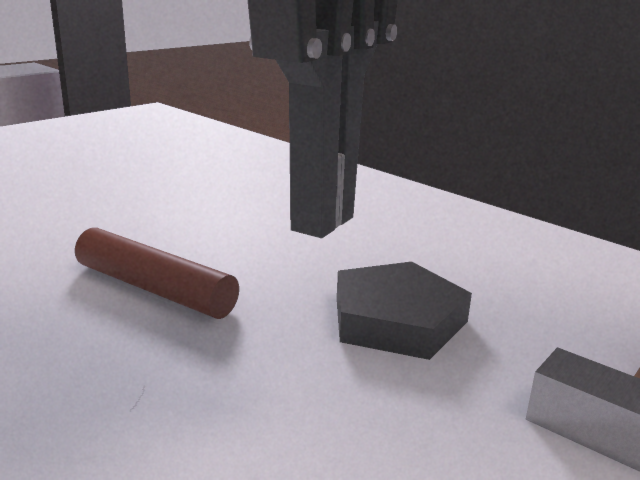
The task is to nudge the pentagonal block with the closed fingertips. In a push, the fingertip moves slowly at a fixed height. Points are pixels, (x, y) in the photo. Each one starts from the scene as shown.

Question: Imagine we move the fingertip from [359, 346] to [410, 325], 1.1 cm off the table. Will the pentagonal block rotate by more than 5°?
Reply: Yes

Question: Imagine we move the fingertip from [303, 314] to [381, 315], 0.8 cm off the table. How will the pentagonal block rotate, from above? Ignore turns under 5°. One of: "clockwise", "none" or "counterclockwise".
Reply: counterclockwise

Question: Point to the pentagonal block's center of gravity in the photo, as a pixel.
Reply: [397, 305]
